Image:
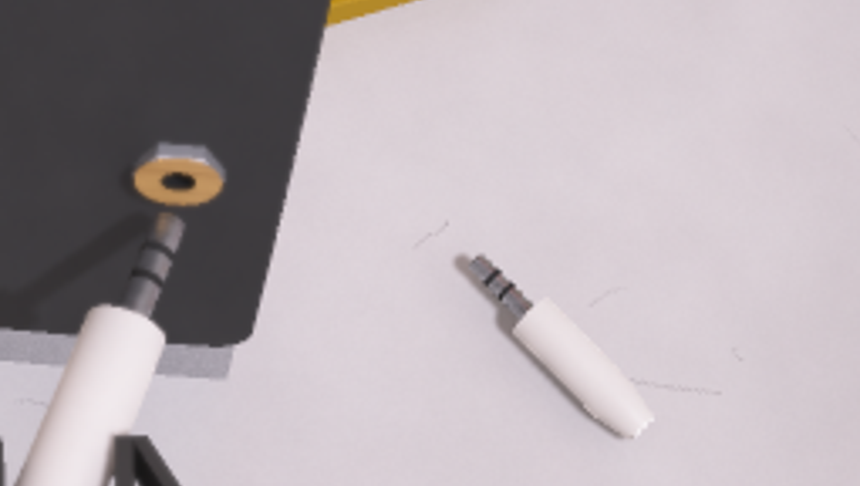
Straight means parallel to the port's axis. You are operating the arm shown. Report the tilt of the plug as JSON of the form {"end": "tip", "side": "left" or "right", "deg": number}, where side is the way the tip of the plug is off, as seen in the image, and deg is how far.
{"end": "tip", "side": "right", "deg": 15}
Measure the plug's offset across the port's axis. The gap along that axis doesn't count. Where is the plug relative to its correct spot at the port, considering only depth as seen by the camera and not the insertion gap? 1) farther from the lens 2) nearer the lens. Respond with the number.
1
